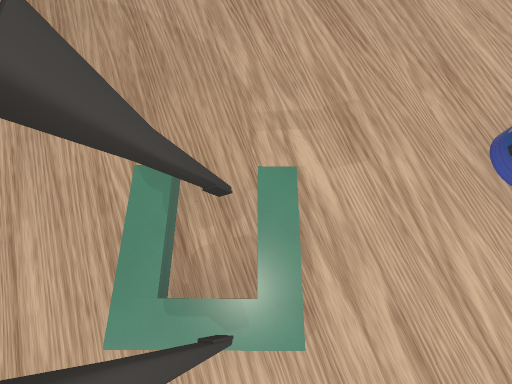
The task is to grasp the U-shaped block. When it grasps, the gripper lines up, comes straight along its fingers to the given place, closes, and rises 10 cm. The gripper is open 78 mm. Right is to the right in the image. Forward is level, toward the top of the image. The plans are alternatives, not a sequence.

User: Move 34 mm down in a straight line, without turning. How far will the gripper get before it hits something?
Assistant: About 10 mm

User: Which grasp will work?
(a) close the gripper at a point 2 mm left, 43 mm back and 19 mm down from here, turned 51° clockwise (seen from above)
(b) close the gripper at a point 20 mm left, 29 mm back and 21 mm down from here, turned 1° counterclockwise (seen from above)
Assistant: (b)

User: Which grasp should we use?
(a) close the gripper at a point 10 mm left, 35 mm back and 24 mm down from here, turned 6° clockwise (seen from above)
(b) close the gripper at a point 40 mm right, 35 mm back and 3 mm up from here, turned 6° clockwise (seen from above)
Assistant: (a)

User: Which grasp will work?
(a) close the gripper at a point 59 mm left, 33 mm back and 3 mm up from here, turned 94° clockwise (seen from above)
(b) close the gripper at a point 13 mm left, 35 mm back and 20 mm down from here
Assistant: (b)

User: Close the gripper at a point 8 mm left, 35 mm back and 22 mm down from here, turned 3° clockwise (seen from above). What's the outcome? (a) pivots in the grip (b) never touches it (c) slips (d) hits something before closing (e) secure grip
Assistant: e

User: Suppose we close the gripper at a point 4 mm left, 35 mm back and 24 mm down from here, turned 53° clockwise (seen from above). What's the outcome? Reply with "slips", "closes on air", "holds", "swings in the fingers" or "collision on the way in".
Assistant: collision on the way in
